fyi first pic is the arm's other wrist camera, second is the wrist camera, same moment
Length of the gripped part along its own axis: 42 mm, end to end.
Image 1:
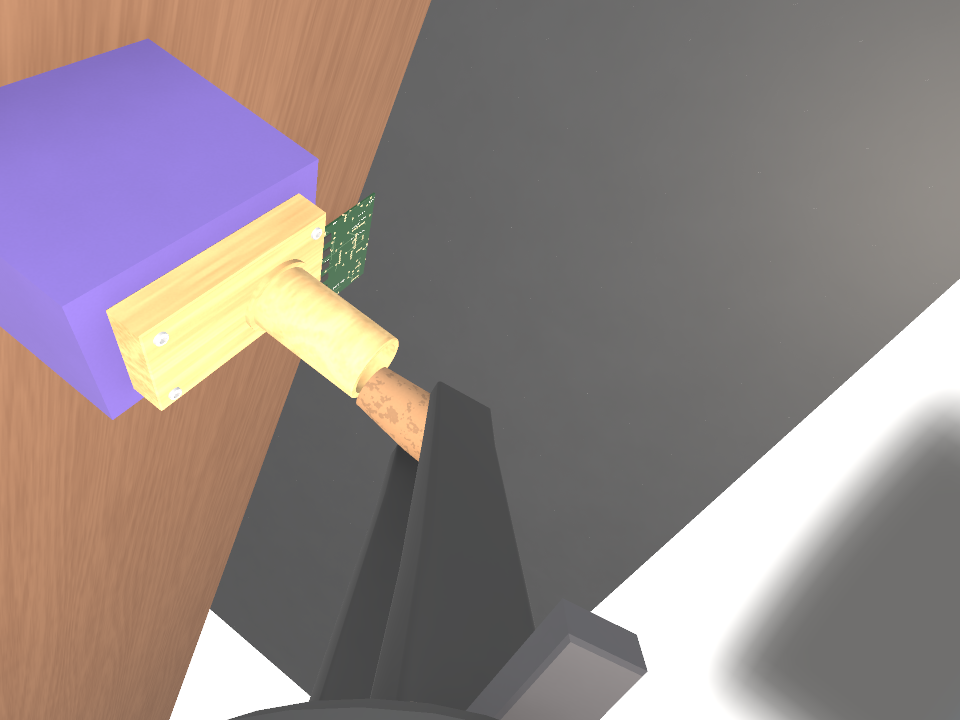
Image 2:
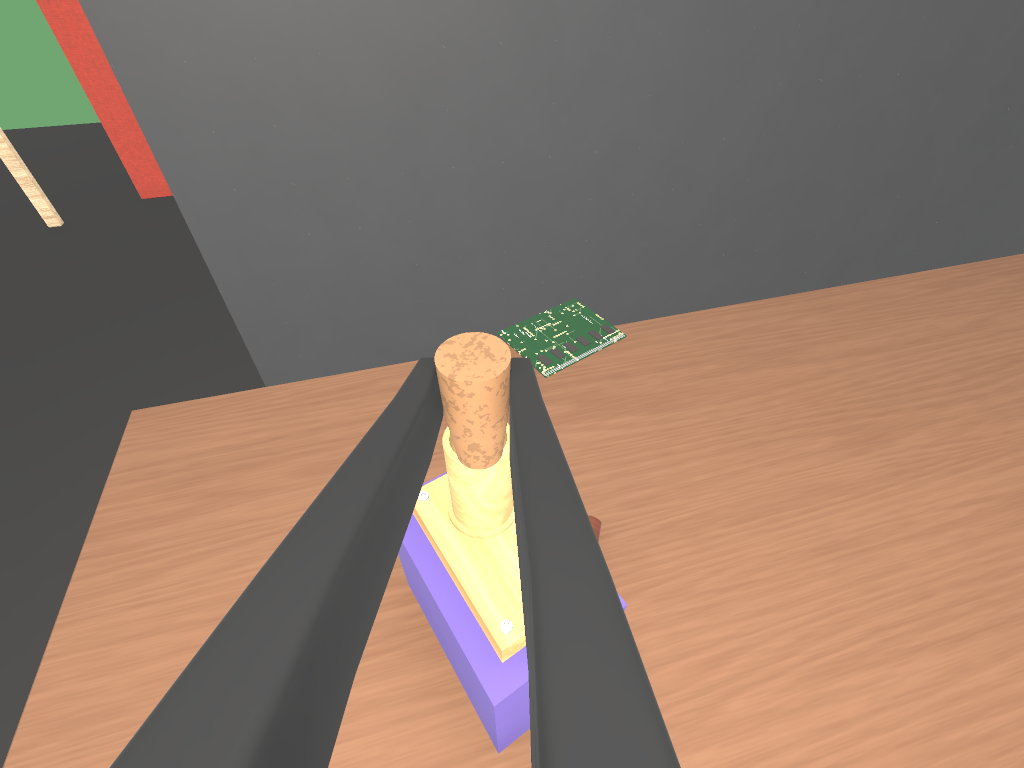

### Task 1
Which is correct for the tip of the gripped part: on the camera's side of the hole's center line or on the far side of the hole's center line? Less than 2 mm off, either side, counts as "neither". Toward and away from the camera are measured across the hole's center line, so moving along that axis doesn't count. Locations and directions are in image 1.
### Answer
Camera's side
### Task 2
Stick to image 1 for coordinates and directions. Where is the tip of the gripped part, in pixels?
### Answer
[371, 385]
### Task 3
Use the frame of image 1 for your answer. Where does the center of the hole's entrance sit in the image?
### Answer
[375, 368]
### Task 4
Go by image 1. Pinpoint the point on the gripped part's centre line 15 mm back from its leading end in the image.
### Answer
[407, 413]
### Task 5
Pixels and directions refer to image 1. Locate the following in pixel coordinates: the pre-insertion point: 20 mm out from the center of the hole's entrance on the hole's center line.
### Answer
[421, 403]
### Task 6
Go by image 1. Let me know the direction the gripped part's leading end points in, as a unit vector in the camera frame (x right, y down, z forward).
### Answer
[-0.80, -0.59, 0.14]
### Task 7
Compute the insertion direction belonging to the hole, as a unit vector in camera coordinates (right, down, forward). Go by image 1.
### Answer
[-0.80, -0.59, 0.14]
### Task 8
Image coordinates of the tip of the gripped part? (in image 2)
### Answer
[479, 450]
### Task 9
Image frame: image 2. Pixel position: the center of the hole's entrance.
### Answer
[478, 437]
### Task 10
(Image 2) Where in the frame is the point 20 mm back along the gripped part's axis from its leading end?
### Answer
[476, 410]
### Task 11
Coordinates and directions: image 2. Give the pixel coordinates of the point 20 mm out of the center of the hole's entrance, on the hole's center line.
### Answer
[475, 398]
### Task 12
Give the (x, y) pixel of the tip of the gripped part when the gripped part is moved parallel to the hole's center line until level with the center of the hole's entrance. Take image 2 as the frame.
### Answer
[480, 459]
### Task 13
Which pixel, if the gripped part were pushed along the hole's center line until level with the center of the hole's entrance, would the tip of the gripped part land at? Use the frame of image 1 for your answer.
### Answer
[360, 377]
